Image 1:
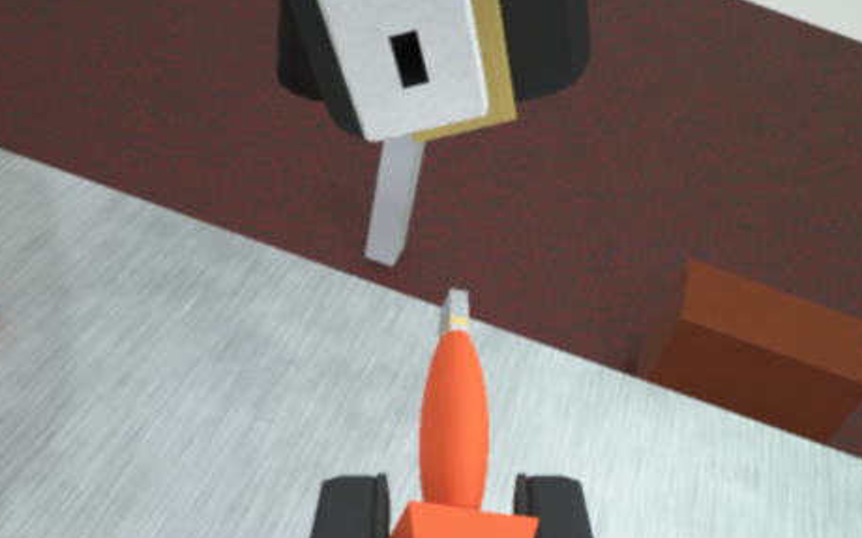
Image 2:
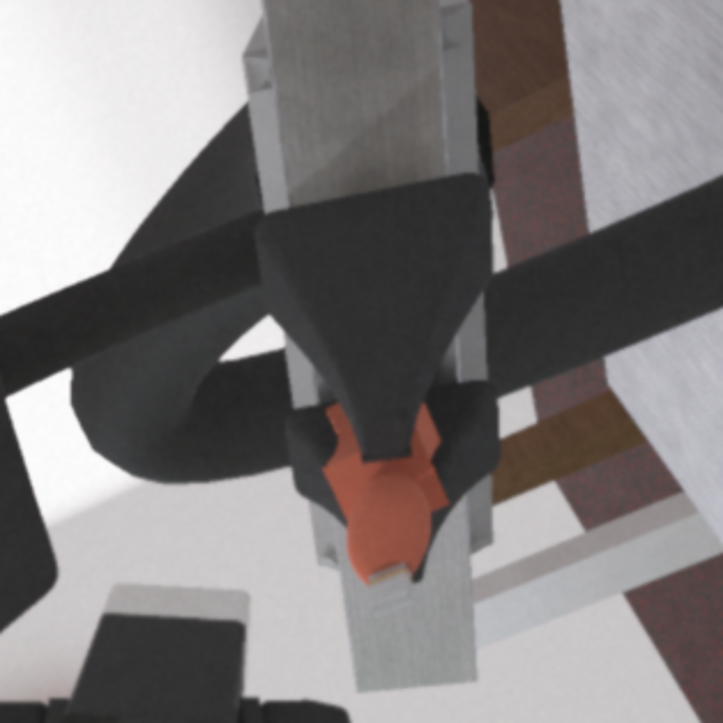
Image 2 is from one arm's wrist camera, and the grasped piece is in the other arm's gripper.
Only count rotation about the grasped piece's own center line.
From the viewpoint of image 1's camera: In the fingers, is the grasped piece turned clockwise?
yes
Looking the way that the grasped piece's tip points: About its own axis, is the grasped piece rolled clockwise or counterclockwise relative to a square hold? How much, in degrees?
clockwise, 17°
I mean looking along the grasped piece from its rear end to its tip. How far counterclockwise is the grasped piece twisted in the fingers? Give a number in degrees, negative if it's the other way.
-17
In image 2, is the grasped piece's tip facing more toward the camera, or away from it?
toward
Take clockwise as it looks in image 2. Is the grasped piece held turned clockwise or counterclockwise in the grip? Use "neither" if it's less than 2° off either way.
counterclockwise
